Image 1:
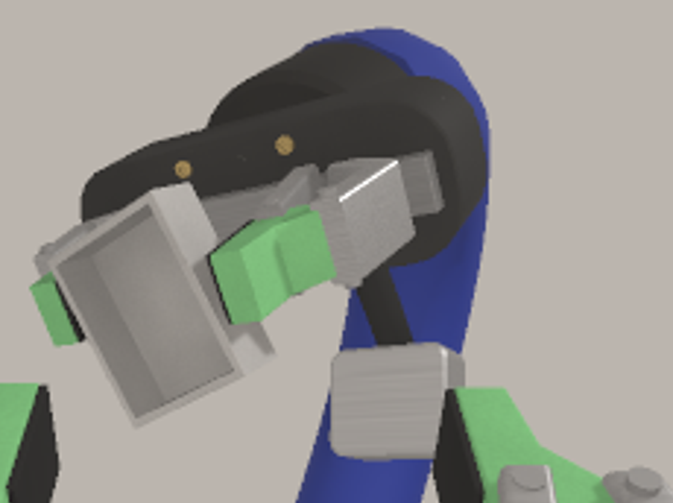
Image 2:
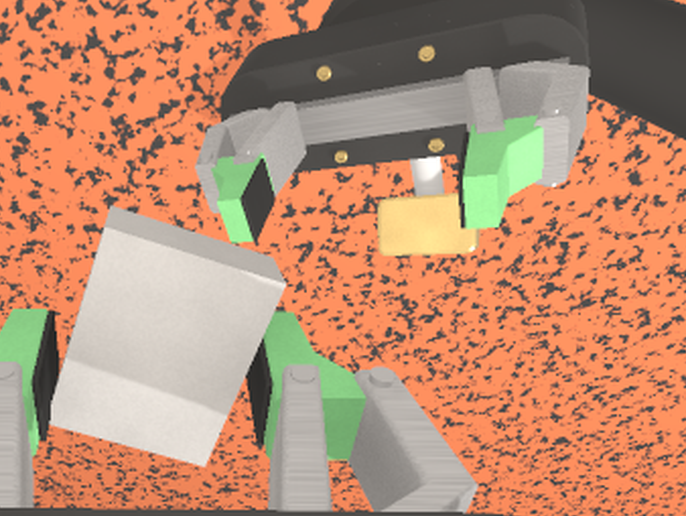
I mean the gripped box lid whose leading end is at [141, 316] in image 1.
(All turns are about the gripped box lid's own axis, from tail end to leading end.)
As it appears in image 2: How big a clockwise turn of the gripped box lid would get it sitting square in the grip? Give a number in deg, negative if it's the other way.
-18
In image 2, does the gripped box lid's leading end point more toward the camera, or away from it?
Away
